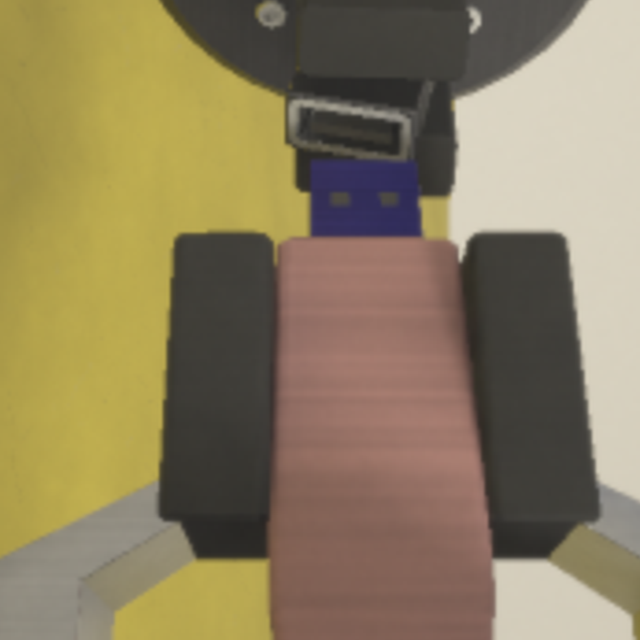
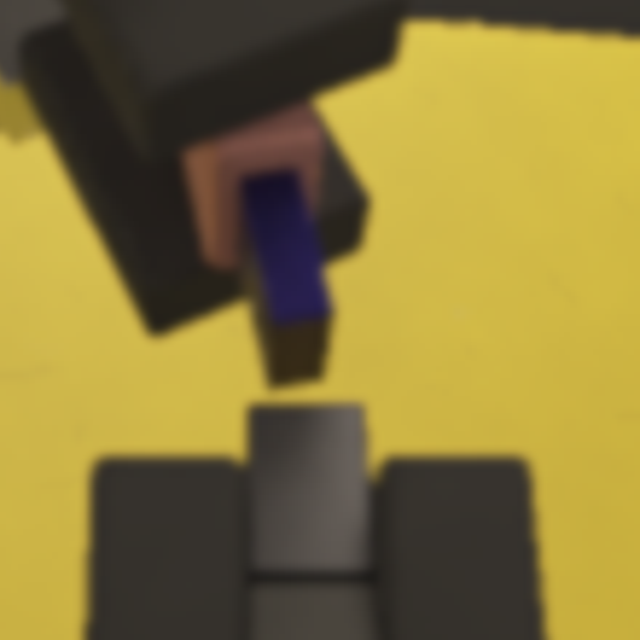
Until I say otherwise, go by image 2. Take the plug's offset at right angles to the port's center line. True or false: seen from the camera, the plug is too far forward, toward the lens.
True

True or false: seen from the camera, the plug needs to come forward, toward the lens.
False

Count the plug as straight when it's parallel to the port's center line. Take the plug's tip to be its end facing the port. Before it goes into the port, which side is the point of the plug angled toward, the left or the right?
It's angled toward the right.

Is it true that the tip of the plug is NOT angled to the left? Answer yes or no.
yes

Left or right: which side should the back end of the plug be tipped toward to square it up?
Right

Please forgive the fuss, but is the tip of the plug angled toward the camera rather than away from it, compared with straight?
No
